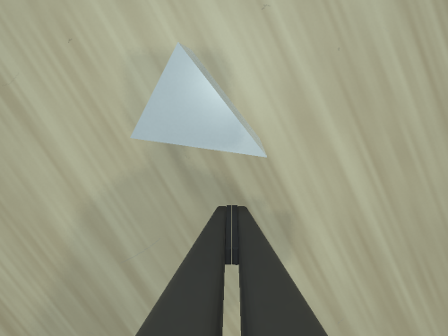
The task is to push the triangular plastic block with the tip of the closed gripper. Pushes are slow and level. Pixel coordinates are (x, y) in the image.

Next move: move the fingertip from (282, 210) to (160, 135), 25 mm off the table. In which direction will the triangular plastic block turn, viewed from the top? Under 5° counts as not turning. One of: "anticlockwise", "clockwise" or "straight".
clockwise

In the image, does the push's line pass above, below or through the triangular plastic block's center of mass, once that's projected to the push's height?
Below it

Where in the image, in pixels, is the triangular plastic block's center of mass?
(197, 108)

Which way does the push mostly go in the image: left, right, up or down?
left
